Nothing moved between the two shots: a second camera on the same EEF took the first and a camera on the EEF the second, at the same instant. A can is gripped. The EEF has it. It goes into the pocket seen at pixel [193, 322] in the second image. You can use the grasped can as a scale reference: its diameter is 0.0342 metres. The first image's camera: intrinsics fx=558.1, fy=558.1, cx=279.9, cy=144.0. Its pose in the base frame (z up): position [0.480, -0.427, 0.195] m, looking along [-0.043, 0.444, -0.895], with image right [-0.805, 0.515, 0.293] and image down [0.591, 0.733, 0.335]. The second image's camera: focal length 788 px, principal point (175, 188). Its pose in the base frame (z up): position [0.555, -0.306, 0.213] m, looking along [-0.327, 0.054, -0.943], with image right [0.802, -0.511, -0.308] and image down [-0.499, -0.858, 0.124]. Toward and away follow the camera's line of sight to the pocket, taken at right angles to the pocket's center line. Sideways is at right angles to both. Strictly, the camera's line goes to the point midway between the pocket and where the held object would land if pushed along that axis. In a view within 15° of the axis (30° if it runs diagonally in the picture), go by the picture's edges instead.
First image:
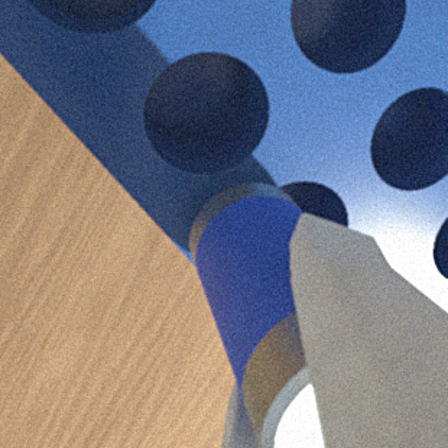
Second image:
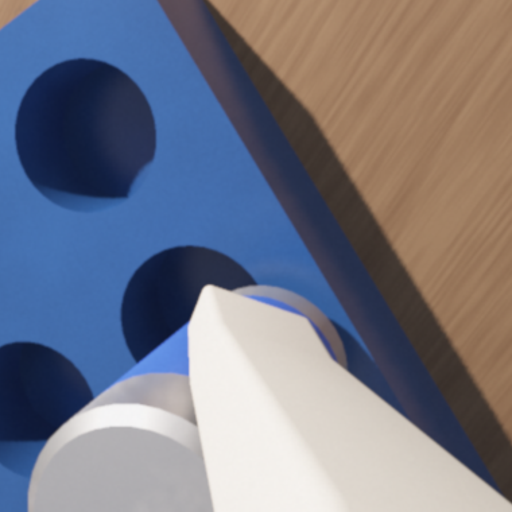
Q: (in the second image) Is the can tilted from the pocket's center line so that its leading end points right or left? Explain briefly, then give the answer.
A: Leading end at (268, 361)
50 mm back along its center line: (194, 461)
If it were straight, that would be at (205, 468)
The difference has a component of 11.1 px left
At about 6.25 px/mm, that's 11.1 / 6.25 = 1.8 mm
Its back end leans asin(1.8 / 50) = 2° that way, so its leading end points right
Final answer: right
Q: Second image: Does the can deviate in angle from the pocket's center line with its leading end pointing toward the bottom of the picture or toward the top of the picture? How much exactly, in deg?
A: down, 1 degree
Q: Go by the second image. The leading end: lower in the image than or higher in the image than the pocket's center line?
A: lower
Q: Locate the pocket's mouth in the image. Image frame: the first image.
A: (297, 232)
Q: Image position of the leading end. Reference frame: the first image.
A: (244, 232)
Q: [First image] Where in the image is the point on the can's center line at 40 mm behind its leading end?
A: (290, 314)
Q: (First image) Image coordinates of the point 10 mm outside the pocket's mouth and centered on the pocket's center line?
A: (307, 248)
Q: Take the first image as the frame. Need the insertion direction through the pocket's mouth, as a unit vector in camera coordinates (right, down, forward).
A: [-0.29, -0.34, 0.90]
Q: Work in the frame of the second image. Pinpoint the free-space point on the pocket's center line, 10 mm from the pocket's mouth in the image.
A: (180, 335)
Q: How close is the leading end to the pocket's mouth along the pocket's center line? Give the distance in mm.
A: 4.5 mm
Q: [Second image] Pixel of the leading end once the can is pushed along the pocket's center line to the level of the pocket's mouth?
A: (272, 354)
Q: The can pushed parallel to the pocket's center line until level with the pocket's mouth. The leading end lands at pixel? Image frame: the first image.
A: (241, 225)
